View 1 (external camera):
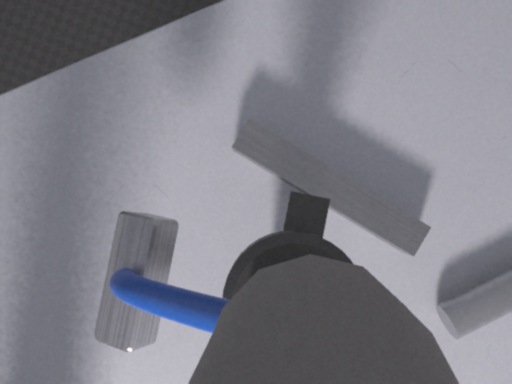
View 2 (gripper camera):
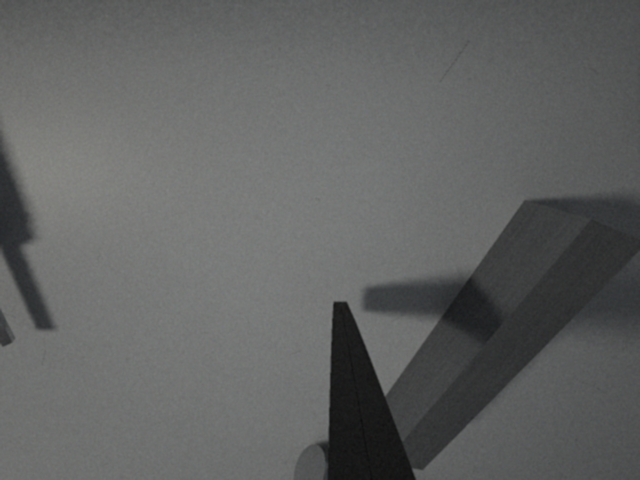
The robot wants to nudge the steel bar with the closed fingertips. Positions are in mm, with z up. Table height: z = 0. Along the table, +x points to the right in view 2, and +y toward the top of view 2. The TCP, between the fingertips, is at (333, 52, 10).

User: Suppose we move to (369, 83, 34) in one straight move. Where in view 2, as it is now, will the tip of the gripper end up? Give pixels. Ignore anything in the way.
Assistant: (457, 287)

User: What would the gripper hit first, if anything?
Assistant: Nothing
